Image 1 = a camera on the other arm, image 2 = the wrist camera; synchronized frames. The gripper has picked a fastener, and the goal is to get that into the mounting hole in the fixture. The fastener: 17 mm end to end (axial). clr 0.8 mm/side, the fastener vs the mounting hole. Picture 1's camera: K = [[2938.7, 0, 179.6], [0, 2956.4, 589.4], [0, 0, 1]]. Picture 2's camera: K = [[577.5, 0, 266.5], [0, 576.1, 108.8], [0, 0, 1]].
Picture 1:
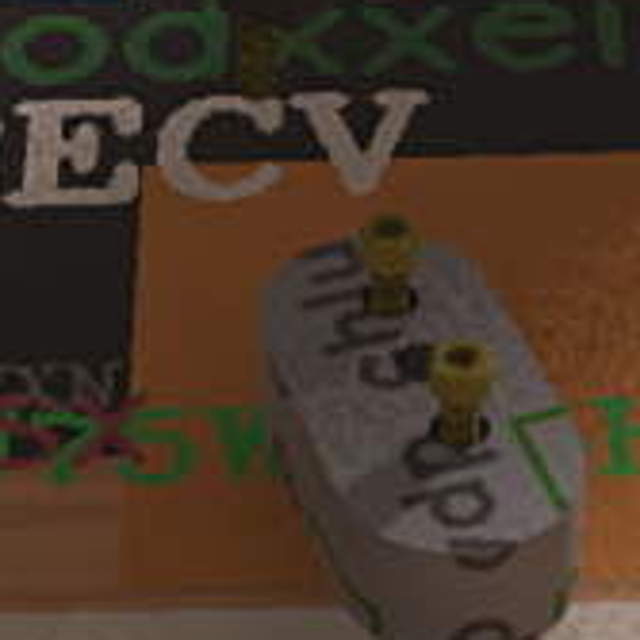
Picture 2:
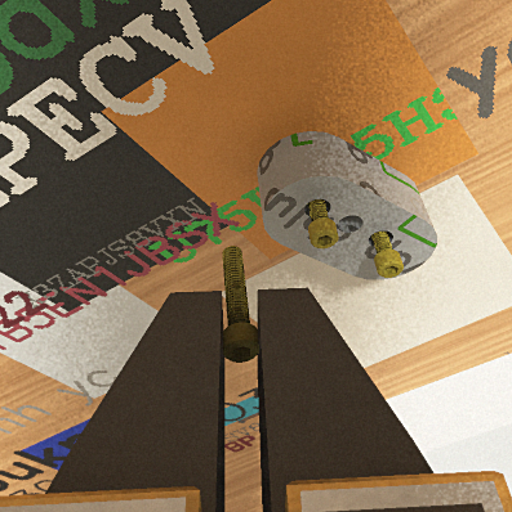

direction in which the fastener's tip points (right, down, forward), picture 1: [-0.01, 0.72, 0.70]

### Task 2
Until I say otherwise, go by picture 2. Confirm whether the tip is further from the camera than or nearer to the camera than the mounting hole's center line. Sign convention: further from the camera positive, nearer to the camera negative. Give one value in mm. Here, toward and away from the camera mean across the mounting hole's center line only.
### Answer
-11.7
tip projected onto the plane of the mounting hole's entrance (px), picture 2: [228, 197]
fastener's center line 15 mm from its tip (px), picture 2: [240, 340]
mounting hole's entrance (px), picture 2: [350, 224]

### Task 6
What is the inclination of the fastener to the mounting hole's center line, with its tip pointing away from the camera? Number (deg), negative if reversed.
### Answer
4

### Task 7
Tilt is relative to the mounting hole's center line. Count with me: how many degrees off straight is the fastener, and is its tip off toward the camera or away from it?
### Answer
4 degrees, away from the camera.
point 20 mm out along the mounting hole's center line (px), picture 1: [425, 152]
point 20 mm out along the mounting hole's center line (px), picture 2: [378, 326]
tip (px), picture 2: [232, 252]
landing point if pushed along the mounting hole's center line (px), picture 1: [261, 205]
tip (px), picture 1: [256, 92]
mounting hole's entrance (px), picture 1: [424, 362]

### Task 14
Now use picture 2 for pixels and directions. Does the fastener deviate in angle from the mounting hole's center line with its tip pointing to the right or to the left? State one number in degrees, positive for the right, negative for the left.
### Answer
-2
